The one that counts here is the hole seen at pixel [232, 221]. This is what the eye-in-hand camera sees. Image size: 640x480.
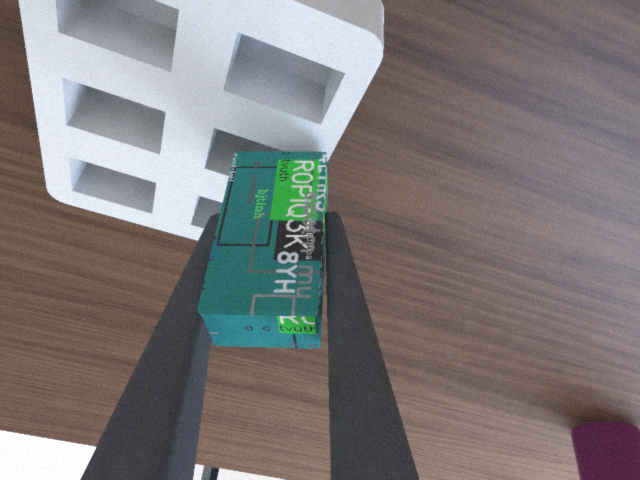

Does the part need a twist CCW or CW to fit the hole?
It needs a 23° twist CW.
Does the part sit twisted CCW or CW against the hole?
It sits twisted 23° CCW.
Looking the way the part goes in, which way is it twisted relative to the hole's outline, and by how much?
Counterclockwise, 23°
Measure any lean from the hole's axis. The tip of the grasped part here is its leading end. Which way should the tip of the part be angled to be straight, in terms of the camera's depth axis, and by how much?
Toward the camera, 2°
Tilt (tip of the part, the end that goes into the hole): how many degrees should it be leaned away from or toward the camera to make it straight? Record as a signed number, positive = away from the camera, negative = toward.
-2°
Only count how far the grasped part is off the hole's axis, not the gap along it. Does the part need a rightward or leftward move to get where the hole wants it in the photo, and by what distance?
Leftward, 12.4 mm
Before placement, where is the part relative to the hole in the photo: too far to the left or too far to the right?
It's too far to the right.
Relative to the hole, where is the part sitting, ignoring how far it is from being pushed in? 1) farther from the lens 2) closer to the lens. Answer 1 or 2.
2
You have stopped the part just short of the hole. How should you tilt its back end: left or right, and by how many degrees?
Left, 2°
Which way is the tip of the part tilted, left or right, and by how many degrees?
Left, 2 degrees
